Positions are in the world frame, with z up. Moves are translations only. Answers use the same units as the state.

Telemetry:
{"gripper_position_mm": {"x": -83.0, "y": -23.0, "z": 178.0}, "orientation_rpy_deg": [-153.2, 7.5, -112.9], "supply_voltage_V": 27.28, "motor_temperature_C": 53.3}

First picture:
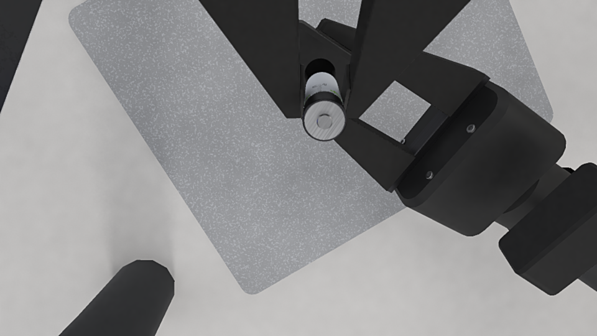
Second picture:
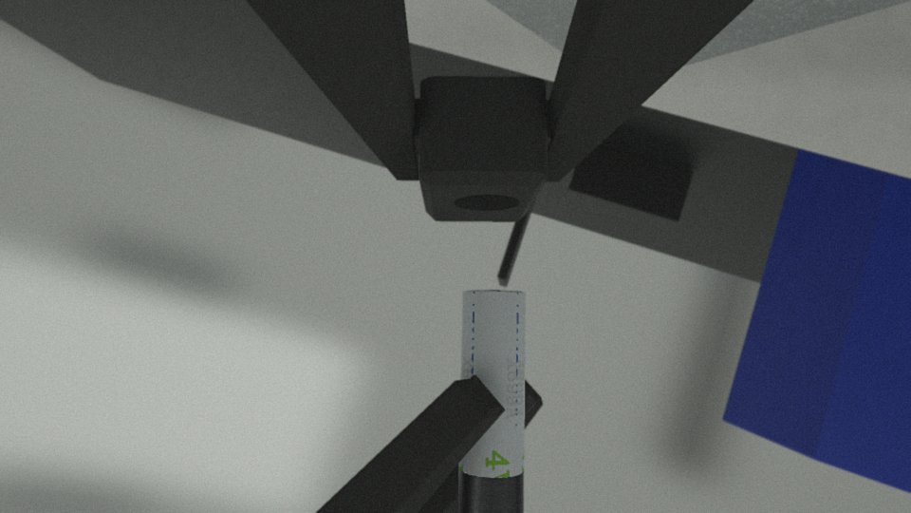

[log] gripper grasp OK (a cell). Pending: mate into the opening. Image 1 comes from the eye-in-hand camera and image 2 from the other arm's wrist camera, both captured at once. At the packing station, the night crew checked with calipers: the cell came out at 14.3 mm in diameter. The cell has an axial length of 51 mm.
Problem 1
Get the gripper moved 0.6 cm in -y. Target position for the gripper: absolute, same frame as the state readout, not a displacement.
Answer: {"x": -83.0, "y": -29.0, "z": 178.0}

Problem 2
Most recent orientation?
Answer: [-153.2, 7.5, -112.9]
